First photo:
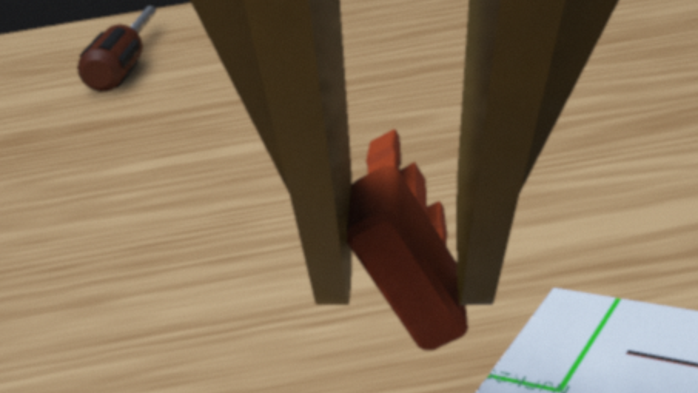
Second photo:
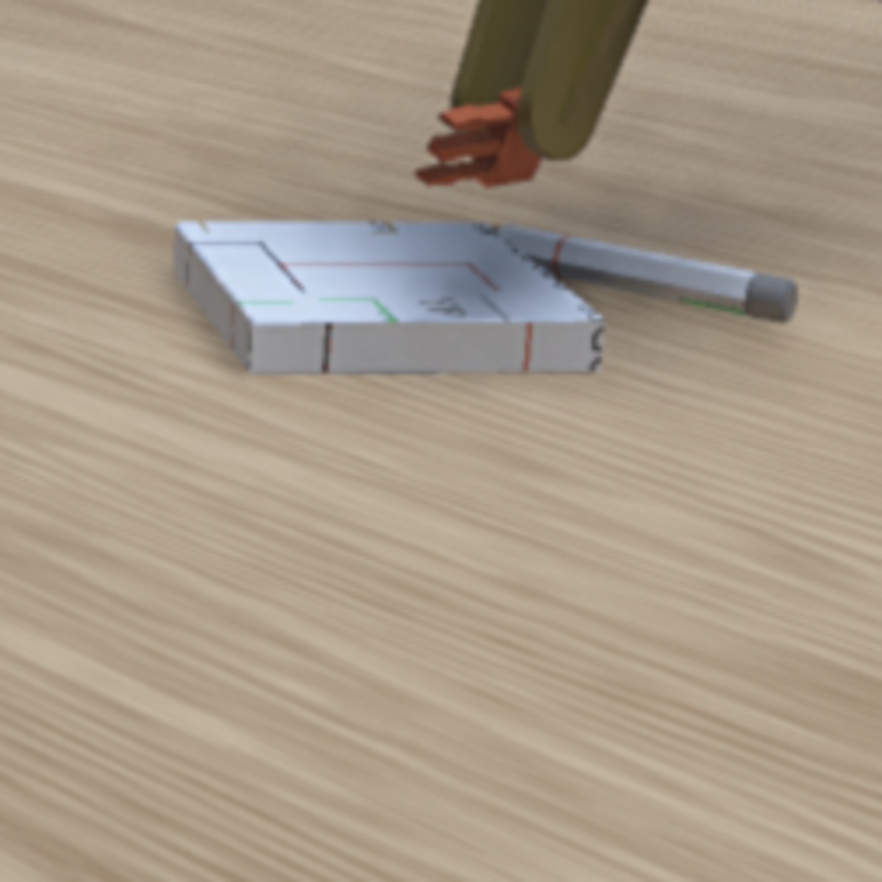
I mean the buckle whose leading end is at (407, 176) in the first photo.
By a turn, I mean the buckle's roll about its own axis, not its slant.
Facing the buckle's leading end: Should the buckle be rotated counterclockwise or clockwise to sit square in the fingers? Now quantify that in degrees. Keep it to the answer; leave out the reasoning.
Counterclockwise, 30 degrees
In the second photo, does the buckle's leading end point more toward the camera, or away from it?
Toward
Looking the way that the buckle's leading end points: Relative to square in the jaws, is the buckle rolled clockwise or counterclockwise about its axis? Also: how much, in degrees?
Counterclockwise, 30 degrees
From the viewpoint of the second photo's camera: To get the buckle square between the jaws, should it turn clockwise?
No
